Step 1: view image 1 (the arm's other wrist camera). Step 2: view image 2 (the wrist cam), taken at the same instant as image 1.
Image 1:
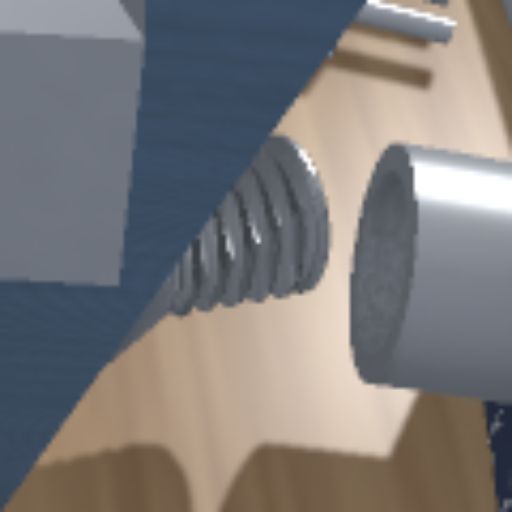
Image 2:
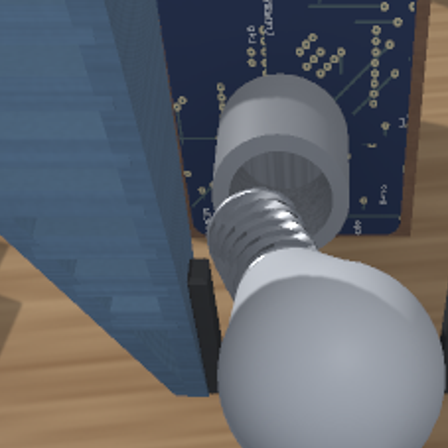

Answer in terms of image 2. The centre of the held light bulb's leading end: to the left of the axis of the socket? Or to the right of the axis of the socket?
Left
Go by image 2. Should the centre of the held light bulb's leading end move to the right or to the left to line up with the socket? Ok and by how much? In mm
4 mm right
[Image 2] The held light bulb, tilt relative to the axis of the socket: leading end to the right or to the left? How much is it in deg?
21° left
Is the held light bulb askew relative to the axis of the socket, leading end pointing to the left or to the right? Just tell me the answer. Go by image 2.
Left
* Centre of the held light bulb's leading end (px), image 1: [293, 213]
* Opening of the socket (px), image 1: [380, 262]
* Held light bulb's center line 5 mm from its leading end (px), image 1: [239, 221]
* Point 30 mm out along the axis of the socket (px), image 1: [16, 218]
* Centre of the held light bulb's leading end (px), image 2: [251, 229]
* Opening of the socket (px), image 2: [280, 200]
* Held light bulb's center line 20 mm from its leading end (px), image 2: [300, 322]
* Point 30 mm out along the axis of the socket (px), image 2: [274, 345]
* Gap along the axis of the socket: 7 mm
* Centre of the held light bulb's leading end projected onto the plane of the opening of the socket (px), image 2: [253, 198]
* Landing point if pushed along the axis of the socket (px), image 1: [377, 225]
